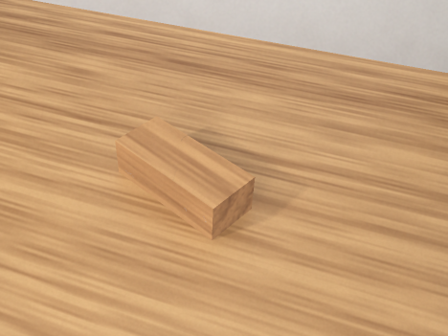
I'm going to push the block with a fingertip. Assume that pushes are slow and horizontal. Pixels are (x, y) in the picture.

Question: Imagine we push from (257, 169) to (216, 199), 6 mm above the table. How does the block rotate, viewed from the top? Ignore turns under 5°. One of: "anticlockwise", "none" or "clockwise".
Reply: clockwise
